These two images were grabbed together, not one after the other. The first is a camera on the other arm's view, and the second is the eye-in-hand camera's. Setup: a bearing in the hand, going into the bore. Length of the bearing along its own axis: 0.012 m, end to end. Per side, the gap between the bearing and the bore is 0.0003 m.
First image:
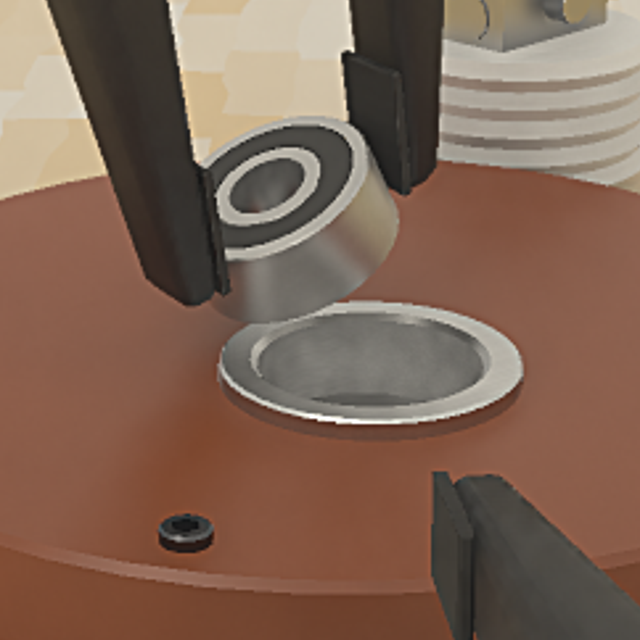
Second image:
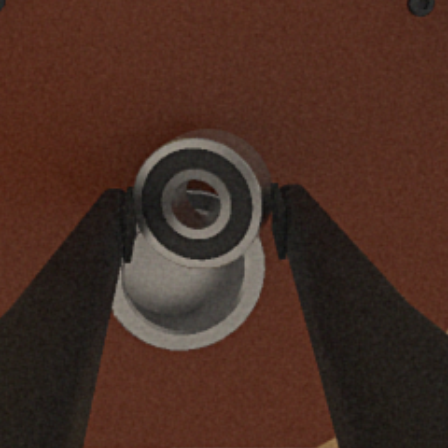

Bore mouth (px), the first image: [369, 357]
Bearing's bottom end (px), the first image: [298, 248]
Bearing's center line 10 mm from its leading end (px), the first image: [271, 194]
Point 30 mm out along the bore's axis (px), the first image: [375, 129]
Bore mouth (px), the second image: [185, 272]
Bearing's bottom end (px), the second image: [209, 192]
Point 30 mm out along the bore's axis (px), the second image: [218, 315]
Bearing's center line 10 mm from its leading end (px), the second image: [197, 202]
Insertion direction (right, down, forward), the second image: [-0.16, -0.18, 0.97]
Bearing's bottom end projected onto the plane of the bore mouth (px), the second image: [201, 185]
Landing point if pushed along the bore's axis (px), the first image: [298, 302]
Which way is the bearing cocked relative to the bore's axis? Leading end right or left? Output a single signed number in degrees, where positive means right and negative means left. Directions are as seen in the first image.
+21
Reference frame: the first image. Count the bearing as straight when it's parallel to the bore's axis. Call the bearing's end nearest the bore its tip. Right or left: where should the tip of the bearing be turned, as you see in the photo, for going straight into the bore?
left
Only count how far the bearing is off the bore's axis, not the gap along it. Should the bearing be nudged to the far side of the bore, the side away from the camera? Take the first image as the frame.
No
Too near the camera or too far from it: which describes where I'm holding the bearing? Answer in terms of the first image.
Too far from it.
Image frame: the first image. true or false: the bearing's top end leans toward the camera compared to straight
true
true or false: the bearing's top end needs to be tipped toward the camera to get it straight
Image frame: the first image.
false
